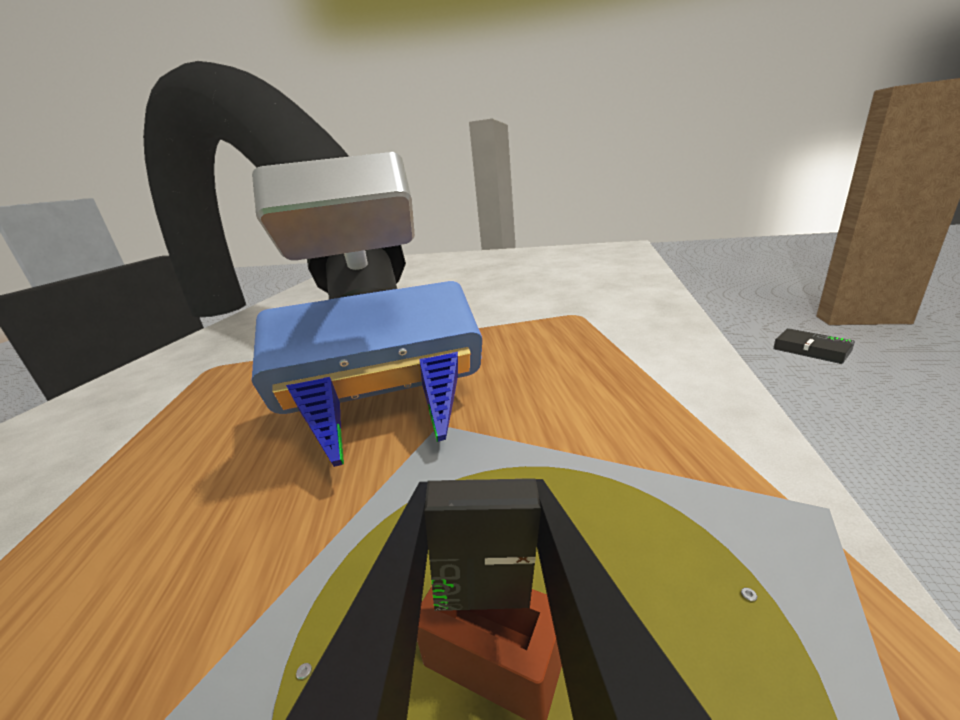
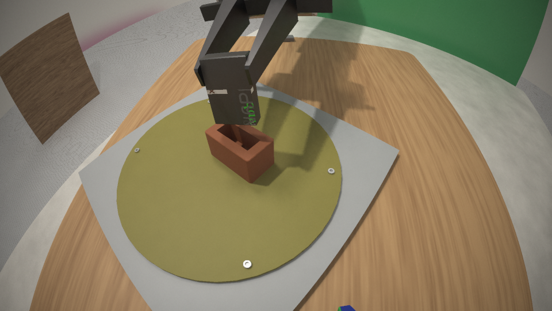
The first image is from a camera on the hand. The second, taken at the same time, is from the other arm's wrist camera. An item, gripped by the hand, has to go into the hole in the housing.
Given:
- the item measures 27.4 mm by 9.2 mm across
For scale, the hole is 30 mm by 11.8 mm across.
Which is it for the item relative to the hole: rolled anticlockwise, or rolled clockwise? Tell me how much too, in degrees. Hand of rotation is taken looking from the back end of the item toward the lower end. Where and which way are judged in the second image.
28 deg anticlockwise

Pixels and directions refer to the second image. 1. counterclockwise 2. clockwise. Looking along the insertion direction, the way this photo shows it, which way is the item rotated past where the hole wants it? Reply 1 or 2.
1

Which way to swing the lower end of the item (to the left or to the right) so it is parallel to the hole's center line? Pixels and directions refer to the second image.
Left

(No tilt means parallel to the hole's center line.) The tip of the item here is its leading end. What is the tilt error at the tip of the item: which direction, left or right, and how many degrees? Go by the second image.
Right, 3°

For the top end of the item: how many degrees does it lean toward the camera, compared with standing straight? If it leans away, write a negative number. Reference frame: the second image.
-7°

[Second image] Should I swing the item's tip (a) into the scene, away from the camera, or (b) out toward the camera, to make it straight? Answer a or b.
a

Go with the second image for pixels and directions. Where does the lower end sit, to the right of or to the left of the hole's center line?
Right
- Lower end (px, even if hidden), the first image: x=481, y=594
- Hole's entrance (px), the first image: x=488, y=611
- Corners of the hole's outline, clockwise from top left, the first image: x=455, y=578, x=540, y=612, x=527, y=650, x=437, y=610
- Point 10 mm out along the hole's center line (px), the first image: x=485, y=590
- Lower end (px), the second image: x=238, y=121
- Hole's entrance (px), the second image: x=237, y=134
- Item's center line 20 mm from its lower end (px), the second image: x=232, y=92
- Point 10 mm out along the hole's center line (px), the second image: x=235, y=123
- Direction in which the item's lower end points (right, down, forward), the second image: [0.09, 0.75, 0.66]
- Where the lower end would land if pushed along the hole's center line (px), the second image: x=239, y=133
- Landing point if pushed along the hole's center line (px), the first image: x=485, y=616
